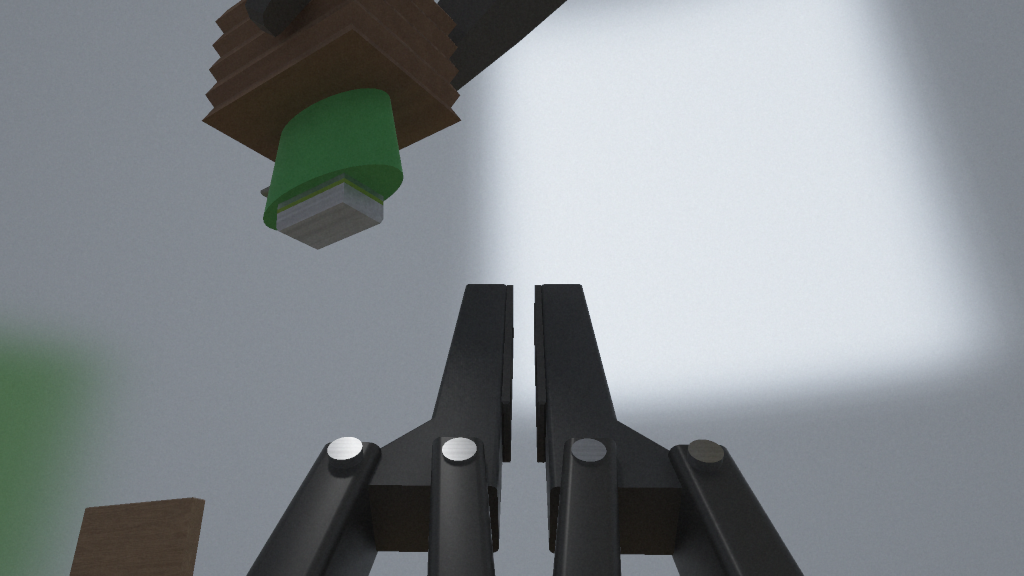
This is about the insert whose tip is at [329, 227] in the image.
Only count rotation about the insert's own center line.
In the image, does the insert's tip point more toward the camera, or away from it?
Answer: Toward
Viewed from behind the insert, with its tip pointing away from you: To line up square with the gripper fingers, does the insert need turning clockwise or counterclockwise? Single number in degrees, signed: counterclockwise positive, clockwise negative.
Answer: 11
